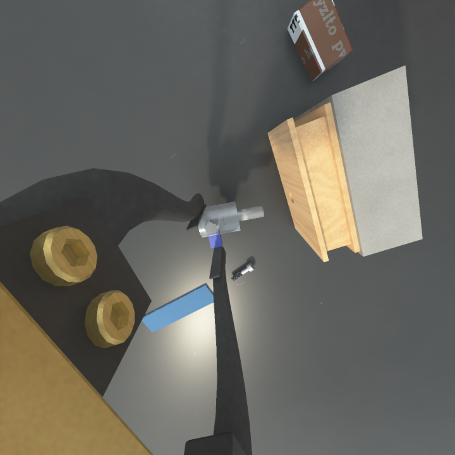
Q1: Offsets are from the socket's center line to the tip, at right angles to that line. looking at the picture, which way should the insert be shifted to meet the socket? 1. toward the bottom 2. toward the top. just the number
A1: 2
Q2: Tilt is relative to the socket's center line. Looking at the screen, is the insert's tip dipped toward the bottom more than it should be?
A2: Yes
